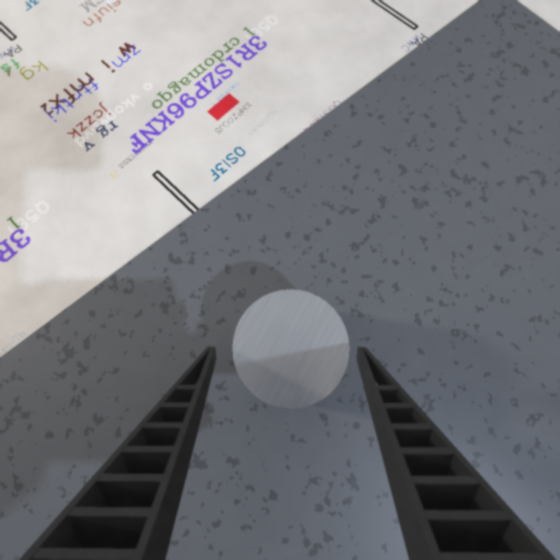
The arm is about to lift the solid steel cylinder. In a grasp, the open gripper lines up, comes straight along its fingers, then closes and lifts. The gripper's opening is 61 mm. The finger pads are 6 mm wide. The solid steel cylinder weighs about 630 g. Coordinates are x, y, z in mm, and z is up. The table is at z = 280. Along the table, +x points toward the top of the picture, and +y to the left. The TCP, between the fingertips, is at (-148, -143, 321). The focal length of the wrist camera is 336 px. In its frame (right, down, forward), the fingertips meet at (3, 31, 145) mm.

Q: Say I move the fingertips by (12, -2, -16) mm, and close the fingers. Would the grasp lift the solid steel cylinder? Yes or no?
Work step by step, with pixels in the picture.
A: Open fingertips: (226, 328) and (352, 328)
Their height above the table: 25 mm
Way in: clear.
The fingers overlap it by 21 mm from their tips.
Width at the pads: 51 mm
Once gripped, the pads press on it head-on.
Weight: about 630 g
Center of mass: (290, 348)
The pads can hold that.
Answer: Yes
